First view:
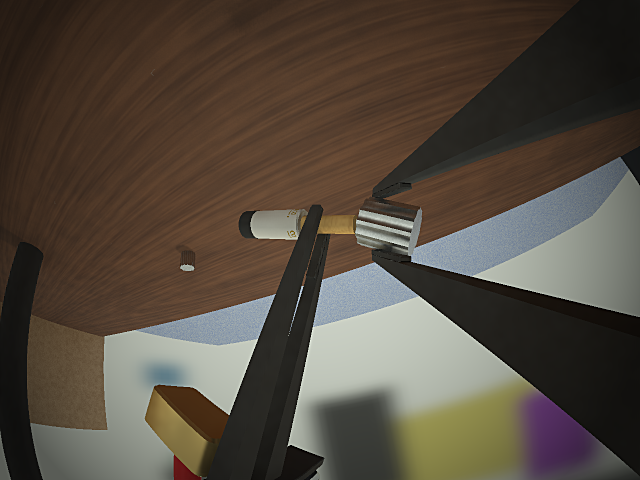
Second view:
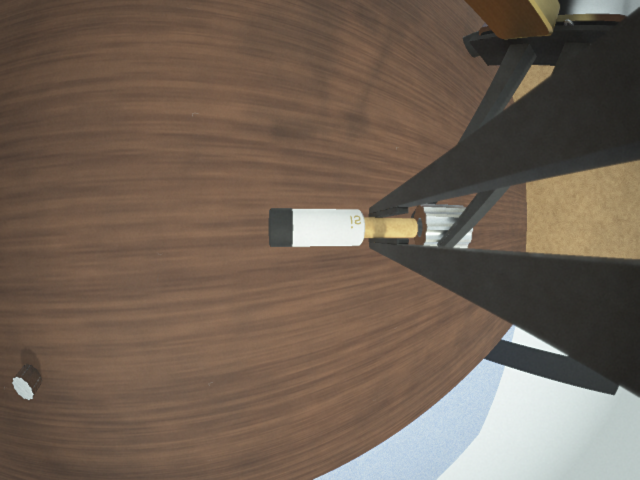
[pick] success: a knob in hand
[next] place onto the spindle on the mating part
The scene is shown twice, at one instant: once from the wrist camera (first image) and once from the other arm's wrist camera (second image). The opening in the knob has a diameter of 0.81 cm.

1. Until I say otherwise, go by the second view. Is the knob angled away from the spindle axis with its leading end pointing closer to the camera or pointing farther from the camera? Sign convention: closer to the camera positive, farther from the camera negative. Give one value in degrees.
-14
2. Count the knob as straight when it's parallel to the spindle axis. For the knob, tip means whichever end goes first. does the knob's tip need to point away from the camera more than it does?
no
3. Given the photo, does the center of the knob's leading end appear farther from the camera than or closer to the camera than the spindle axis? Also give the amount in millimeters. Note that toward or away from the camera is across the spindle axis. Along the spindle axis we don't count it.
Farther, 1.5 mm
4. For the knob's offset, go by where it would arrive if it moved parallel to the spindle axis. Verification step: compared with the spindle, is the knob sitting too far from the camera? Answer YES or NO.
YES
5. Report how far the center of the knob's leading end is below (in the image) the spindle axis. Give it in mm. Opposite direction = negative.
-0.2
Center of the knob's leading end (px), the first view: (366, 220)
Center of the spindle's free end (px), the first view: (355, 224)
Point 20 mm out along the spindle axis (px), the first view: (404, 224)
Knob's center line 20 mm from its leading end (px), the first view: (413, 232)
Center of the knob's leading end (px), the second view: (419, 227)
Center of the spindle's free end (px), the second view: (412, 228)
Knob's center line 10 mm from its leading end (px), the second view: (440, 227)
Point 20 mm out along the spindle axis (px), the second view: (450, 228)
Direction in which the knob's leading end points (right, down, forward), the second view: [-0.99, -0.01, 0.11]
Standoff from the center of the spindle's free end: 4.3 mm
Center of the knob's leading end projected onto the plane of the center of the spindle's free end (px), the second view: (411, 227)
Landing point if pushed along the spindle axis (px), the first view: (355, 220)
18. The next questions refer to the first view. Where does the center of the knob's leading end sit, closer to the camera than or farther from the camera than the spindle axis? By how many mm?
Farther, 0.5 mm
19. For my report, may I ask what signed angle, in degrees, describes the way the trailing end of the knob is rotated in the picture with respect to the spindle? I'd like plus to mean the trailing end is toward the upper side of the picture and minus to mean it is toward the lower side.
-12°
